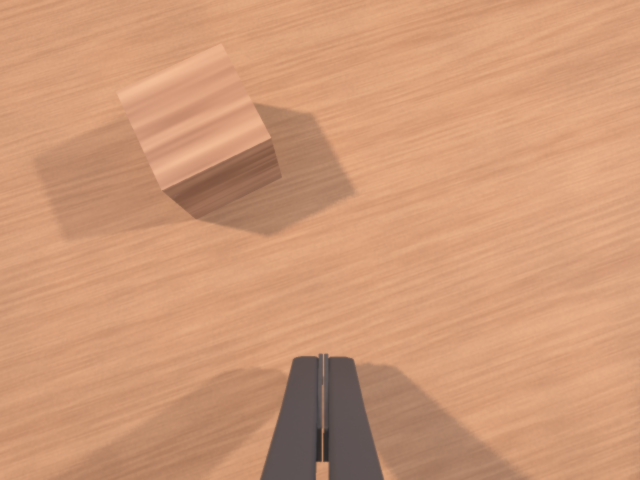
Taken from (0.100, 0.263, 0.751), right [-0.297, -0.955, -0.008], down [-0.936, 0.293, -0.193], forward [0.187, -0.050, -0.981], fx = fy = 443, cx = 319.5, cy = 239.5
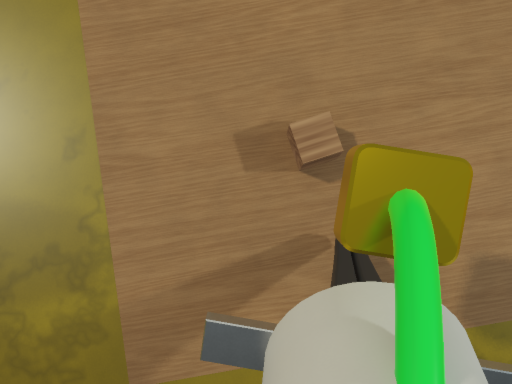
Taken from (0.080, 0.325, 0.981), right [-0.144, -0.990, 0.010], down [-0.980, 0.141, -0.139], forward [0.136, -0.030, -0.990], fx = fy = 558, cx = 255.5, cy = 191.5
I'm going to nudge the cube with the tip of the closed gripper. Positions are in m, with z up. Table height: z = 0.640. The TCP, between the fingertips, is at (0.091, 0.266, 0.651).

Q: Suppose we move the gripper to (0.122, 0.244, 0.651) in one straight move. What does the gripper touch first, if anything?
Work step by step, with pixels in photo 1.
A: Path of the gripper's tip: (323, 368) to (373, 208)
Height above the table: 0.011 m to 0.011 m
Nothing is in the way.
Answer: Nothing
